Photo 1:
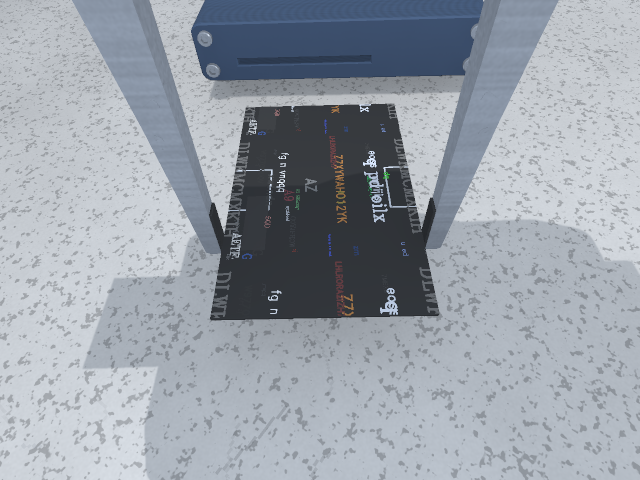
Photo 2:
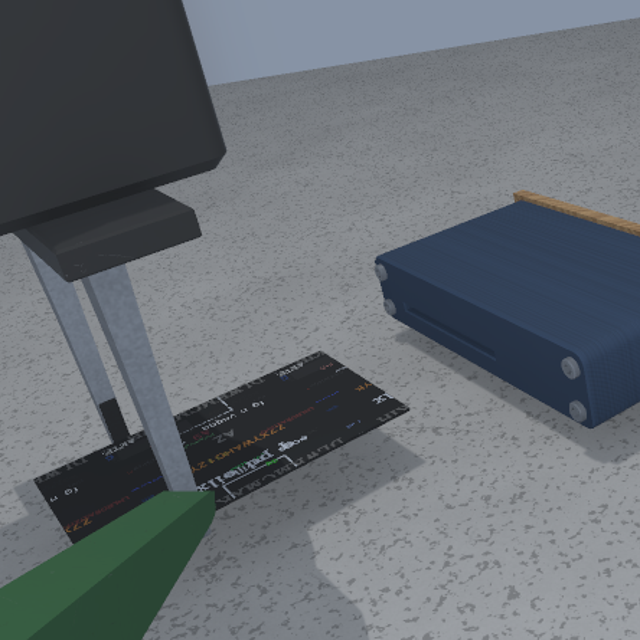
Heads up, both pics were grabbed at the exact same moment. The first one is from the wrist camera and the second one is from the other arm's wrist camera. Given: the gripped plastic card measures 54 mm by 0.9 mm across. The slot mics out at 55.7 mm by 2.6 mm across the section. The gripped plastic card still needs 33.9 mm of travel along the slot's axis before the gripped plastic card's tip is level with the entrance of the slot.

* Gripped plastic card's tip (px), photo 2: (362, 378)
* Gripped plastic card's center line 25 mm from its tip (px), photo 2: (285, 415)
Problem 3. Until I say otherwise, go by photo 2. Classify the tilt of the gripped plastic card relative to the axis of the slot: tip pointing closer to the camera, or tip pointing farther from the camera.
Farther
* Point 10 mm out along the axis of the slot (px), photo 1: (302, 73)
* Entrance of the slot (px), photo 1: (303, 60)
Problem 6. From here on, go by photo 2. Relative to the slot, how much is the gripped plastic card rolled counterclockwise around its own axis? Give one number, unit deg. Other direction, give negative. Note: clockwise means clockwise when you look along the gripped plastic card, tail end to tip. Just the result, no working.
-1
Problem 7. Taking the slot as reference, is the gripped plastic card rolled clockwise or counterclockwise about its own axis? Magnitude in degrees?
1 degree clockwise
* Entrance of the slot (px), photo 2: (446, 329)
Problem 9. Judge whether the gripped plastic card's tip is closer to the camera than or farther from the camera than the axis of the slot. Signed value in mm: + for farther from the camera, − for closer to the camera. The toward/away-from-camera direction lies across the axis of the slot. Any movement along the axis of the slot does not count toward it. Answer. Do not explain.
-7.2
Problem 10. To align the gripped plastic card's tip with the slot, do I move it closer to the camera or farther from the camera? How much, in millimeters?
7.2 mm farther
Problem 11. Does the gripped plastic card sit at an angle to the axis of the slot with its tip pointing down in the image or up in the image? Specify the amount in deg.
1 degree up
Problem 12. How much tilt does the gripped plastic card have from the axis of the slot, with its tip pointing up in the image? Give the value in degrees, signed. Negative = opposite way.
1
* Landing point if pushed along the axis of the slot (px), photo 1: (322, 58)
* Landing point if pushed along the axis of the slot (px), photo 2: (458, 334)
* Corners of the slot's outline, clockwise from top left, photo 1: (237, 59), (370, 56), (370, 62), (238, 65)
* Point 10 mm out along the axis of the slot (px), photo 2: (419, 341)
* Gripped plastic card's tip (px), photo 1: (319, 106)
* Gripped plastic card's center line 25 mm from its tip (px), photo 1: (320, 150)
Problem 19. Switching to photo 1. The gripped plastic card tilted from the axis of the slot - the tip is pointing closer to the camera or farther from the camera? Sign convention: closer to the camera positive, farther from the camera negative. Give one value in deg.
0
